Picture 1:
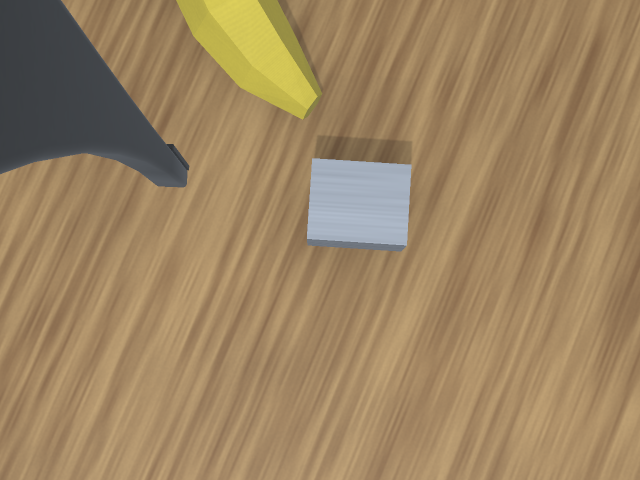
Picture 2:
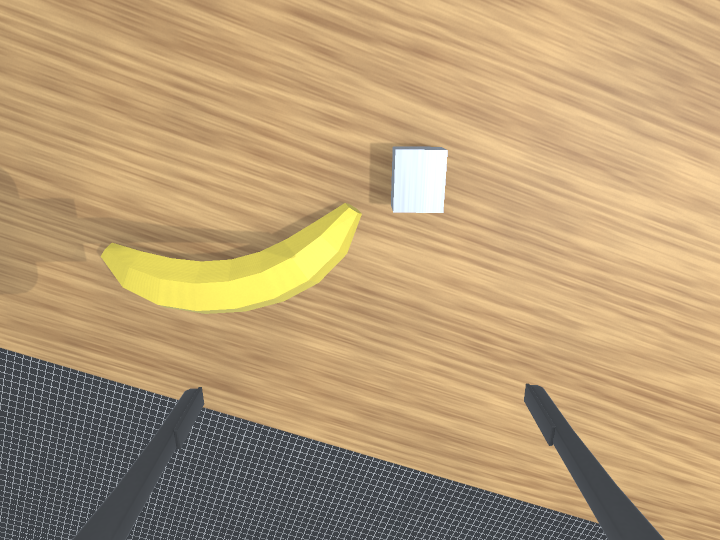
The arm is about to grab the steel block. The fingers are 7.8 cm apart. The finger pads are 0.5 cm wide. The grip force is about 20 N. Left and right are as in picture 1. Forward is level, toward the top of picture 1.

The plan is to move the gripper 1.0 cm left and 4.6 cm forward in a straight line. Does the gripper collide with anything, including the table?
No
